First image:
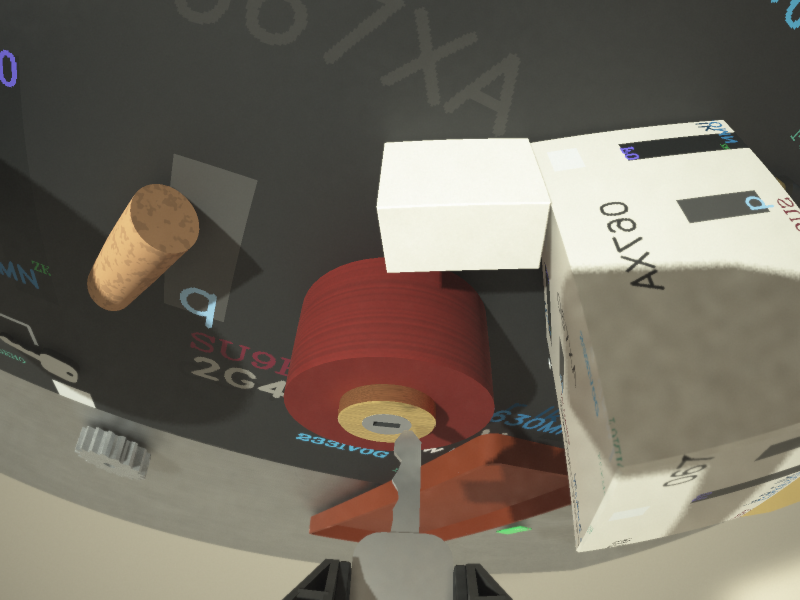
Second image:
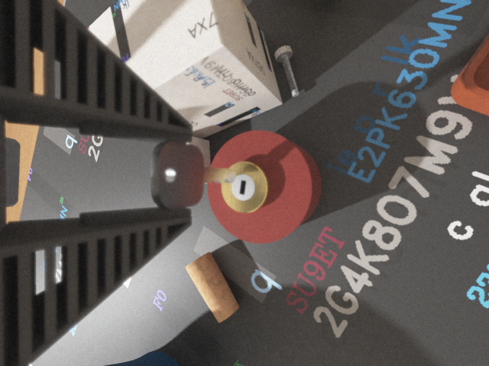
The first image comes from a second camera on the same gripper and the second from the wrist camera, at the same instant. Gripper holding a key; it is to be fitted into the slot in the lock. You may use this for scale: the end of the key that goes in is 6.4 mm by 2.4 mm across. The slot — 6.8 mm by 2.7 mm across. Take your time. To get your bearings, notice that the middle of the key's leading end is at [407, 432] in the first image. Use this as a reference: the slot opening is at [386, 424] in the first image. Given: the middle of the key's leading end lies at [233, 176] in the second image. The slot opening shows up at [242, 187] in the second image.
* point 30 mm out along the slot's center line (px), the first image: [379, 542]
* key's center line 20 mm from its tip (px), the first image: [404, 512]
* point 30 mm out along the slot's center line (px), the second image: [205, 190]
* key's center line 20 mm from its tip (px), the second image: [208, 175]
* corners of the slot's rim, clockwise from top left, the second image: [241, 180], [246, 180], [244, 194], [239, 193]
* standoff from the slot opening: 3.3 mm
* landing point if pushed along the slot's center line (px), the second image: [236, 176]
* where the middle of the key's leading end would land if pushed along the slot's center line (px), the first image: [408, 419]
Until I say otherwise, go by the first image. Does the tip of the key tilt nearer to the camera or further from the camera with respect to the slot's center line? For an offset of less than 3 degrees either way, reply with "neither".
neither
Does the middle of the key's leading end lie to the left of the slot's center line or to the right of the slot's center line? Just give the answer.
right
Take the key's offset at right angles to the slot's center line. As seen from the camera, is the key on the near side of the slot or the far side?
near
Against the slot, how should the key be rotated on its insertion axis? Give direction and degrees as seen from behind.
Clockwise 8°
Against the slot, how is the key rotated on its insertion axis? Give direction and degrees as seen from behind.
Anticlockwise 8°
